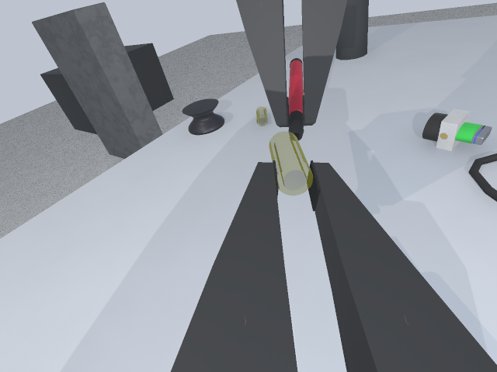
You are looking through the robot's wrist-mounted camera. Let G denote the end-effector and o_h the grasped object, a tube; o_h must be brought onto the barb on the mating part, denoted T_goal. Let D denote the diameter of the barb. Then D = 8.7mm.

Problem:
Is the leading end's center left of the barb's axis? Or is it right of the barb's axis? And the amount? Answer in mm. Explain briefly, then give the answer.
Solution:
Leading end at (283, 144), barb at (296, 136)
Gap along the axis ≈ 23.1 mm
Pushed straight on, it lands at (285, 120)
Its miss has a component of 11.5 px left
Scale that way ≈ 1.86 px/mm
Offset = 11.5 / 1.86 = 6.2 mm
Answer: 6.2 mm left
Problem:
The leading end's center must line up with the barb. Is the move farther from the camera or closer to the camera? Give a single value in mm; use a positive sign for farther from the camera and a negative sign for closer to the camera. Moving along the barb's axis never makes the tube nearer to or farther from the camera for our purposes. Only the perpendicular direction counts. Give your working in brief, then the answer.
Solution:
Leading end at (283, 144), barb at (296, 136)
Gap along the axis ≈ 23.1 mm
Pushed straight on, it lands at (285, 120)
Its miss has a component of 15.9 px closer to the camera
Scale that way ≈ 1.61 px/mm
Offset = 15.9 / 1.61 = 9.9 mm
Answer: +9.9
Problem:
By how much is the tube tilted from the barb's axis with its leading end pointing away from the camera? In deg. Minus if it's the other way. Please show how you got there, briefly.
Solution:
Leading end at (283, 144)
30 mm back along its center line: (293, 177)
If it were straight, that would be at (281, 187)
The difference has a component of 9.5 px closer to the camera
At about 1.91 px/mm, that's 9.5 / 1.91 = 5.0 mm
Its rear end leans asin(5.0 / 30) = 10° that way, so its leading end points farther from the camera
Answer: +10
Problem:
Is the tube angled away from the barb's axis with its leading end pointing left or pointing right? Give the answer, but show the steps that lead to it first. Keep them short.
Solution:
Leading end at (283, 144)
30 mm back along its center line: (293, 177)
If it were straight, that would be at (281, 187)
The difference has a component of 12.4 px right
At about 2.59 px/mm, that's 12.4 / 2.59 = 4.8 mm
Its rear end leans asin(4.8 / 30) = 9° that way, so its leading end points left
Answer: left
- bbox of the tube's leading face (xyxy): [269, 131, 298, 157]
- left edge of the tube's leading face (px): (269, 145)
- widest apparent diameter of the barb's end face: 12 px
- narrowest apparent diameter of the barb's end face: 10 px
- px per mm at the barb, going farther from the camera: 1.5
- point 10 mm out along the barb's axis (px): (296, 146)
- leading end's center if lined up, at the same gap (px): (296, 161)
